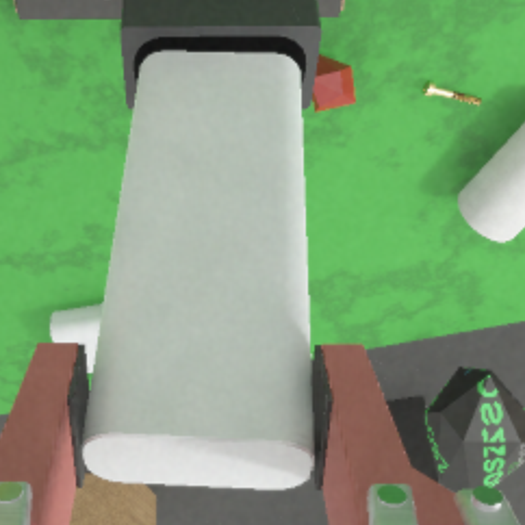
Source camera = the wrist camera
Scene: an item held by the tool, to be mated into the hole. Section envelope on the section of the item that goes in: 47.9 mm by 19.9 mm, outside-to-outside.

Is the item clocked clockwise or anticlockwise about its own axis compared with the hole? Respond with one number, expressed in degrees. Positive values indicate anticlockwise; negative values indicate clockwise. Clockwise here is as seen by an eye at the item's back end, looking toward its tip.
0
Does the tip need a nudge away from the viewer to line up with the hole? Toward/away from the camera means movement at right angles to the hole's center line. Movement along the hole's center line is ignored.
No
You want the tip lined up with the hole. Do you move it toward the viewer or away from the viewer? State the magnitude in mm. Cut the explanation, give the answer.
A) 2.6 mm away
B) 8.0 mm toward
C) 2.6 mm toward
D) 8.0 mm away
C
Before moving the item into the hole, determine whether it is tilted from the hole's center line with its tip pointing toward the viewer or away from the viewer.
Away
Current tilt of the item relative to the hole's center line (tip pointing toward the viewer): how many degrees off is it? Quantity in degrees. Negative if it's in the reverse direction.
-4
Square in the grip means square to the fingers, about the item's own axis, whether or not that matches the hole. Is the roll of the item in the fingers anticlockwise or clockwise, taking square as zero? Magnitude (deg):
0 deg
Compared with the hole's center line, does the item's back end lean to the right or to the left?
Left
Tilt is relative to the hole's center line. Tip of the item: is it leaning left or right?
Right.
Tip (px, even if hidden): (219, 81)
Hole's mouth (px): (219, 70)
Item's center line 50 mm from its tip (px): (212, 195)
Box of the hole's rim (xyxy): [133, 35, 306, 101]
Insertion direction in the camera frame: [0.01, -0.85, 0.53]
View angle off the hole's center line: 38 deg
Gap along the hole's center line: 1.7 mm
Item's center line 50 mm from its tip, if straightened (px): (221, 205)
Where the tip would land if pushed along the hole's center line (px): (219, 77)
